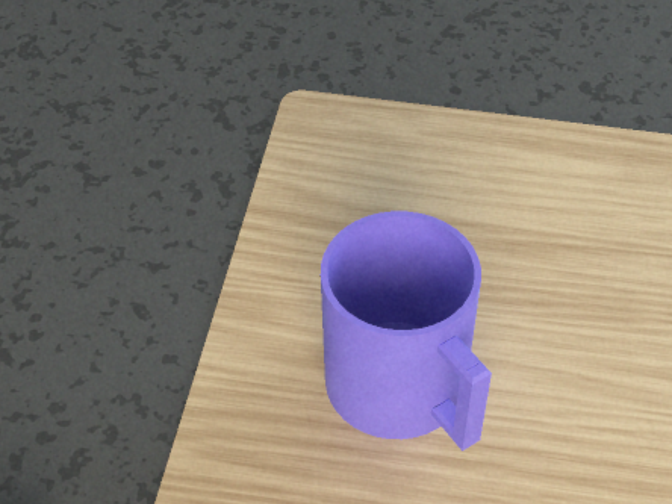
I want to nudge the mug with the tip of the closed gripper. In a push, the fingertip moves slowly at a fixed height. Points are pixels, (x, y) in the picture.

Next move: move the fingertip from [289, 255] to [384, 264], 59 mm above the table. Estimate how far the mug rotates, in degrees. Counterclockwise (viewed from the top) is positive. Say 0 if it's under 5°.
-12
